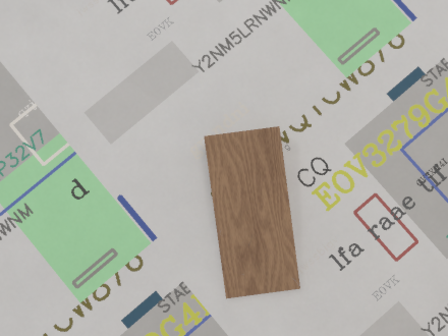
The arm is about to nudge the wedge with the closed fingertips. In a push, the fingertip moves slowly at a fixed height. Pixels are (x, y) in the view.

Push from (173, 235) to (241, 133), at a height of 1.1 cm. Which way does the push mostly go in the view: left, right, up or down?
up

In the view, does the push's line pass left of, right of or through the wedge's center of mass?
Left of it

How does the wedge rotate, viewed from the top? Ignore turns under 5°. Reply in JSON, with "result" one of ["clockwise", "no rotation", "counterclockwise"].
{"result": "clockwise"}
